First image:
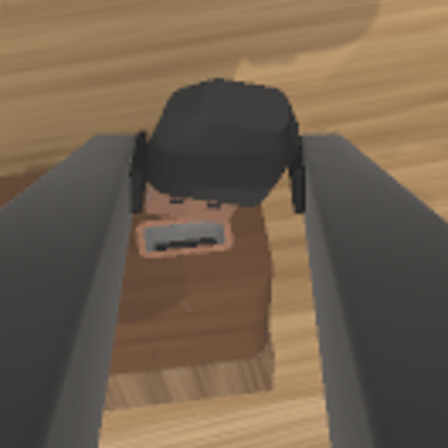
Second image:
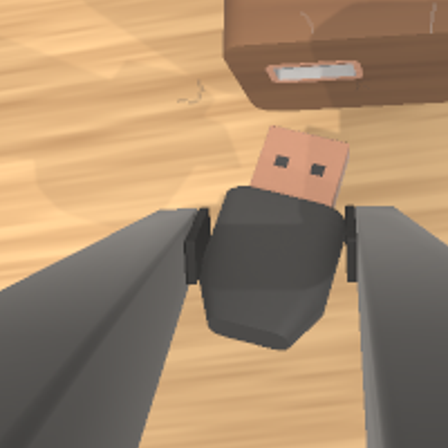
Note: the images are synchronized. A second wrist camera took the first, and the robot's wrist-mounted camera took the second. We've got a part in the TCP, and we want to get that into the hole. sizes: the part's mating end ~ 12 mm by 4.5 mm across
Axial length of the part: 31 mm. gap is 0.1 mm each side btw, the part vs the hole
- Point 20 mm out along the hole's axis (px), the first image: (183, 152)
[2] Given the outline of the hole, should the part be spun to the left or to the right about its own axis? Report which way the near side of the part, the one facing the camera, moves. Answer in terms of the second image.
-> Left
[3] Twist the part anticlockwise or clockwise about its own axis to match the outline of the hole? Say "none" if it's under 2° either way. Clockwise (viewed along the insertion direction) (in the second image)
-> Anticlockwise
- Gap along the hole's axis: 12.6 mm
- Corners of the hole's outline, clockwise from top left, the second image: (272, 68), (352, 63), (356, 75), (278, 80)
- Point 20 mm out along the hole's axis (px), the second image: (314, 196)
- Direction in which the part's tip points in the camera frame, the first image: [-0.26, 0.43, 0.86]
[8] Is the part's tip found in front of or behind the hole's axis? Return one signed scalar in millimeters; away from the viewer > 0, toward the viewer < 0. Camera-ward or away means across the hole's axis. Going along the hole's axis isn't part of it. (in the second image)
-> -3.8
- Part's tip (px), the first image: (186, 205)
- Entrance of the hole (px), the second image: (314, 71)
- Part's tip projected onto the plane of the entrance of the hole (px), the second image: (310, 61)
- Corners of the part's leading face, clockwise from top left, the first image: (146, 185), (227, 196), (226, 225), (145, 213)
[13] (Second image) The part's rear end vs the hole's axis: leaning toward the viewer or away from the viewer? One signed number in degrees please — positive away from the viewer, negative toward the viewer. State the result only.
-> -13
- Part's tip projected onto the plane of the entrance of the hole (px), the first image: (187, 256)
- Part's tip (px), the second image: (310, 141)
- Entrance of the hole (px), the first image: (184, 235)
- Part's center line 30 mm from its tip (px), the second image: (250, 326)
